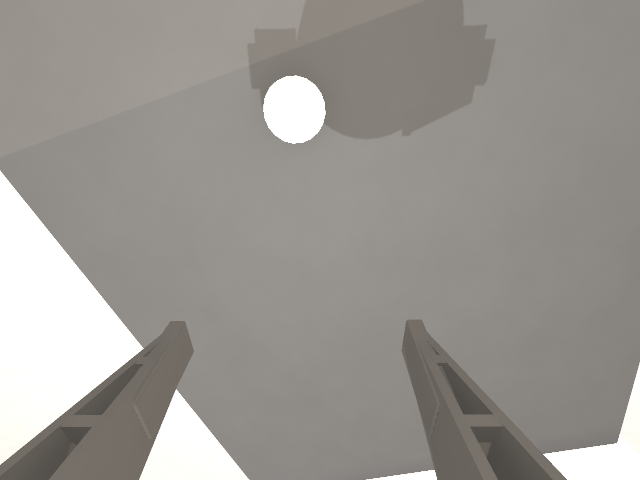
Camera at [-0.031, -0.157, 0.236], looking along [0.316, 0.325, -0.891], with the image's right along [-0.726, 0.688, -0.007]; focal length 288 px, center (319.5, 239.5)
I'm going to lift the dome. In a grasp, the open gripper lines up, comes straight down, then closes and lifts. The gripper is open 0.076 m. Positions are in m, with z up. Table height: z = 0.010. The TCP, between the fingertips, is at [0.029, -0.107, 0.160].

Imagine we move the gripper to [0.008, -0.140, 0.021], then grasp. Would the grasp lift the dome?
No.

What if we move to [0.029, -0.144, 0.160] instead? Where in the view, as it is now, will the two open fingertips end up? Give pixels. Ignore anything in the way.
[94, 274] and [334, 272]

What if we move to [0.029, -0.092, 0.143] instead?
[235, 324] and [413, 323]
